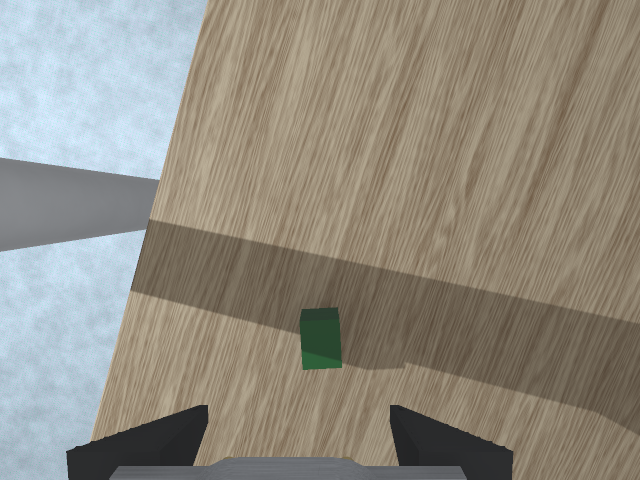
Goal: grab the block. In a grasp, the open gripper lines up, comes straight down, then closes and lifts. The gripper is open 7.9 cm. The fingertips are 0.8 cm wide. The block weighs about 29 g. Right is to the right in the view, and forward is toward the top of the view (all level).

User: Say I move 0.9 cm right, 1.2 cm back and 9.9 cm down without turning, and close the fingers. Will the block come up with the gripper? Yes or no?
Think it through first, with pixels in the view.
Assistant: Open fingertips: [264, 348] and [375, 347]
Their height above the table: 3.5 cm
Way in: clear.
Between the pads: nothing. They close 0.5 cm short of it.
Answer: No

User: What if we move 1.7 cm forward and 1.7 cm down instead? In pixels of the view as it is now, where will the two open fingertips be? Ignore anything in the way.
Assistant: [218, 357] and [383, 357]

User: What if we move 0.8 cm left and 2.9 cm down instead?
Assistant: [210, 380] and [363, 380]

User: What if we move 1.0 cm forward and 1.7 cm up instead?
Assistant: [193, 414] and [398, 414]

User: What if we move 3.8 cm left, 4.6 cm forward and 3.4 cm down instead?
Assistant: [152, 291] and [306, 290]

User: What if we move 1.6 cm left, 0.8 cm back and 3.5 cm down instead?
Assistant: [198, 389] and [346, 389]

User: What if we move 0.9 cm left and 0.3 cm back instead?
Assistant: [188, 420] and [370, 420]

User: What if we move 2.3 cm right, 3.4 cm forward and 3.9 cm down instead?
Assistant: [272, 311] and [420, 311]
